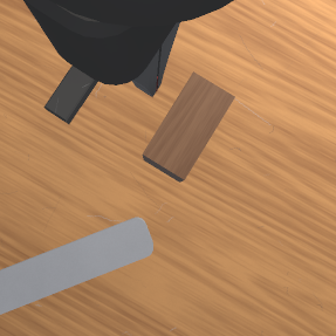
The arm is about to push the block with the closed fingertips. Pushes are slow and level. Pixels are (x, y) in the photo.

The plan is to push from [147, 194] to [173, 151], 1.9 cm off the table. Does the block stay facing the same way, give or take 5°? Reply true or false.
true
